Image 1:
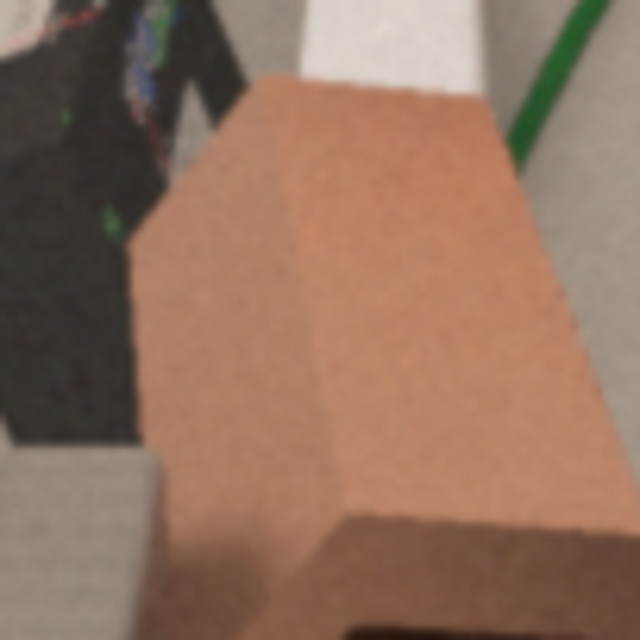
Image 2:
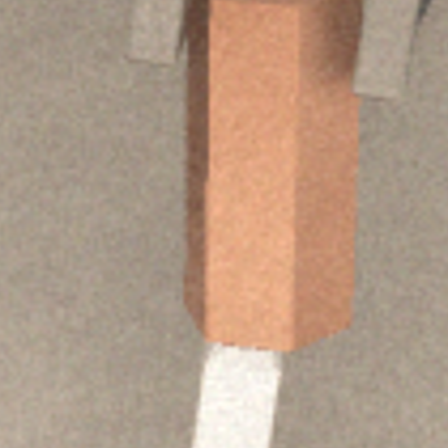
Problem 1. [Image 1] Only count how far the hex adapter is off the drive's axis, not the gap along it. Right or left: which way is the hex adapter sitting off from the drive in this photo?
left
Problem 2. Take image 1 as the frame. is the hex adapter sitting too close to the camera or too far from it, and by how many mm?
too far from the camera, 1.0 mm
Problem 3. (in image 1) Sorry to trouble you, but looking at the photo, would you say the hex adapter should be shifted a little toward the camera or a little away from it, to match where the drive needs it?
toward
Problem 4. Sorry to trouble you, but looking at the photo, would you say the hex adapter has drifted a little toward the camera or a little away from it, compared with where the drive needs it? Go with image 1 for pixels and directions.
away
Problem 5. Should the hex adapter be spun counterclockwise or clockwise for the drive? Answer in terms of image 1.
Counterclockwise
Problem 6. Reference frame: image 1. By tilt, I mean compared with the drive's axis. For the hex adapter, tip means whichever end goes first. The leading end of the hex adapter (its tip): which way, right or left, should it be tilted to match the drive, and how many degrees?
Right, 7°
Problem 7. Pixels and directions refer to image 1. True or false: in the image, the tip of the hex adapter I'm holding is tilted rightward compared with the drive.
False
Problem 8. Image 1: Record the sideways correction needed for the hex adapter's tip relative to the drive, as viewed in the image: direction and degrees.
Right, 7°
